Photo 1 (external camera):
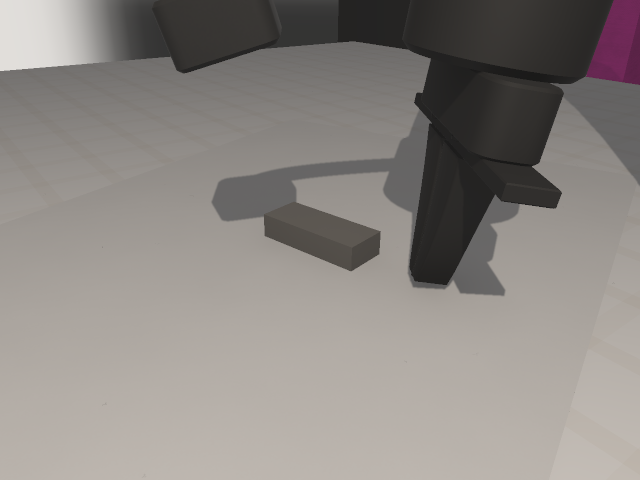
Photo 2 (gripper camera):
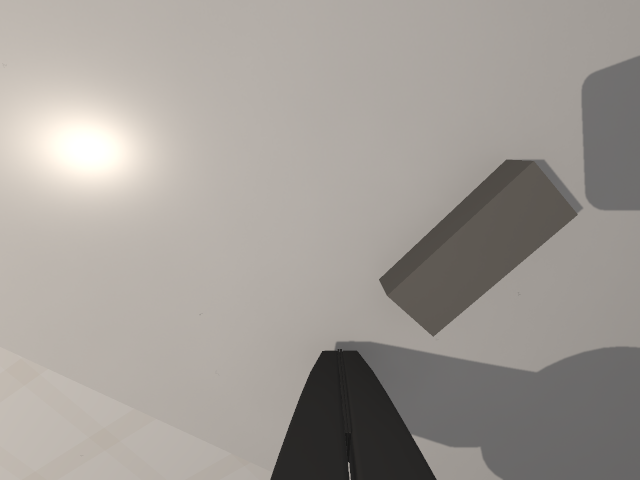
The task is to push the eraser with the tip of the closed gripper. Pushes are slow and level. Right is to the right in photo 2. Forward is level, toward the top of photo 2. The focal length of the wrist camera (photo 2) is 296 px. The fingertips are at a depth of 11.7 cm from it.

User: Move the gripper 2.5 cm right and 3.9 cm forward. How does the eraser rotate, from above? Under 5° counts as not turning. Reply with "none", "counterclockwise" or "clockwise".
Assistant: clockwise

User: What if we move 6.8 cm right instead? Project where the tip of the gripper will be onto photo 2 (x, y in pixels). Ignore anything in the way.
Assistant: (509, 360)

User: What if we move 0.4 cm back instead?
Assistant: (338, 370)
